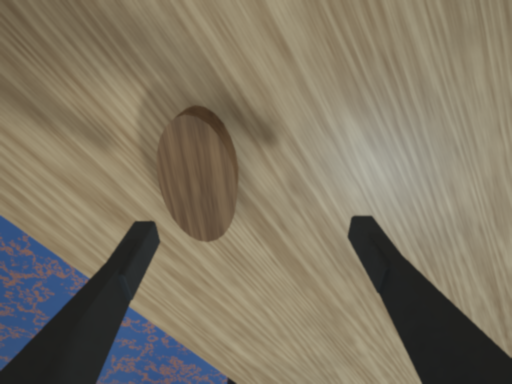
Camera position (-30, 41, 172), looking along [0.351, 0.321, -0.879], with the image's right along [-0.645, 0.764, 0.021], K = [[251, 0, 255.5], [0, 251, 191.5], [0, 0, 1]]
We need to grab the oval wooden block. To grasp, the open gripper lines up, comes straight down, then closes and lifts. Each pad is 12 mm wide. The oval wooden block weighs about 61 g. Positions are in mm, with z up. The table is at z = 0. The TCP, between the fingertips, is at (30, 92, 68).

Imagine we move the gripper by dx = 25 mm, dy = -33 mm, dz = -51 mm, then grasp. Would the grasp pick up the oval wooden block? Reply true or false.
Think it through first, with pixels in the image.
Open fingertips: (121, 184) and (264, 181)
Their height above the table: 16 mm
Way in: clear.
The fingers overlap it by 14 mm from their tips.
Width at the pads: 48 mm
Once gripped, the pads press on it head-on.
Weight: about 61 g
Center of mass: (202, 176), 4 mm horizontally from the middle of where it's gripped
The pads can hold that.
Answer: true

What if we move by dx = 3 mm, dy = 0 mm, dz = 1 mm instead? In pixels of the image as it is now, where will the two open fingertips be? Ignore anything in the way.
(155, 236) and (345, 231)

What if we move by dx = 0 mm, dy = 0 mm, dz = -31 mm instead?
(174, 200) and (331, 197)
